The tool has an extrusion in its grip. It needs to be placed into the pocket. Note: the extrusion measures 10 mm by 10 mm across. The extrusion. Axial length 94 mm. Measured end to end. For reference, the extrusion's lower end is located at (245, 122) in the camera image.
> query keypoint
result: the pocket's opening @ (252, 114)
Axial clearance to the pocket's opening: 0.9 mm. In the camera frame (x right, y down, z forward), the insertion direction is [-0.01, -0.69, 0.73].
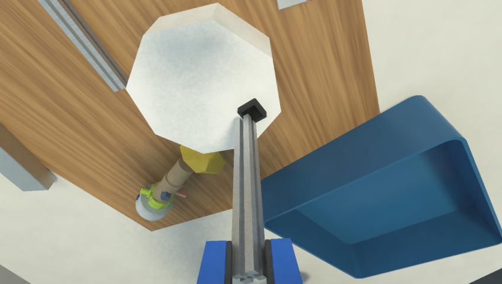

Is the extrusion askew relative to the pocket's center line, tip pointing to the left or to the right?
left
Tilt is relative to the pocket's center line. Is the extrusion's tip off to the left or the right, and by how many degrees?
The left, 2°
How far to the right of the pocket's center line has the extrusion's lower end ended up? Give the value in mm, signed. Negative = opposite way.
-4.2
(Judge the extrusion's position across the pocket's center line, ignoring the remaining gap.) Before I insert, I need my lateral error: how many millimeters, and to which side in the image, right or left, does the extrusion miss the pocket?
4.2 mm, left
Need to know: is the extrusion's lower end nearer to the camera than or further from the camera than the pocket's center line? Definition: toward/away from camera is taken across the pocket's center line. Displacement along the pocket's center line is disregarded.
further
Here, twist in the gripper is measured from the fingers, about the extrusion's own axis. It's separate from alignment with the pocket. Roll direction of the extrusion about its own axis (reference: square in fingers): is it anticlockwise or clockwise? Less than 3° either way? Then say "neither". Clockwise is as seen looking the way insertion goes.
anticlockwise
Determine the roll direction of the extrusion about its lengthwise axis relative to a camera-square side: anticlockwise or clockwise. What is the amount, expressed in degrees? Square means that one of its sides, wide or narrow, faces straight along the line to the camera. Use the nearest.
31° anticlockwise
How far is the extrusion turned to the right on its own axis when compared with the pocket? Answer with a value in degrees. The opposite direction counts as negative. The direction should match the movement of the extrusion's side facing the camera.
3
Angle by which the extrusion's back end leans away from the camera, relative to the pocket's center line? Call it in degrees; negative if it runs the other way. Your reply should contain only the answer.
-1
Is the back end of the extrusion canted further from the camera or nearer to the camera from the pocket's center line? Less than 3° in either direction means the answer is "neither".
neither
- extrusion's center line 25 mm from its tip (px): (246, 148)
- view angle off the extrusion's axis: 37°
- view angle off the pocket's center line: 37°
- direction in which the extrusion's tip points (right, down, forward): [-0.04, -0.68, 0.74]
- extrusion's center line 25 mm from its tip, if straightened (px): (245, 148)
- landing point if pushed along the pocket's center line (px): (245, 121)
